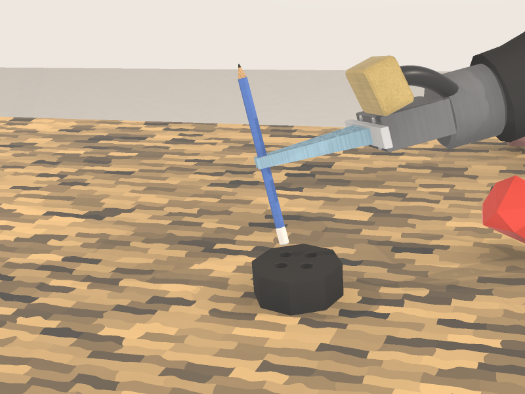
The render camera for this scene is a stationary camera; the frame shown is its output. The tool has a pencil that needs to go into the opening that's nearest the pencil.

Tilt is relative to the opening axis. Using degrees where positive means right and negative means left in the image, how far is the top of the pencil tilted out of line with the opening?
-10°

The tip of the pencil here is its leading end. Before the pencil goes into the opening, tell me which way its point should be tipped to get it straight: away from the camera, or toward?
Away

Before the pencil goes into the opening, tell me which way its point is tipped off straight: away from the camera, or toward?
Toward

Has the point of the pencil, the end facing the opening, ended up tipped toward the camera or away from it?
Toward the camera
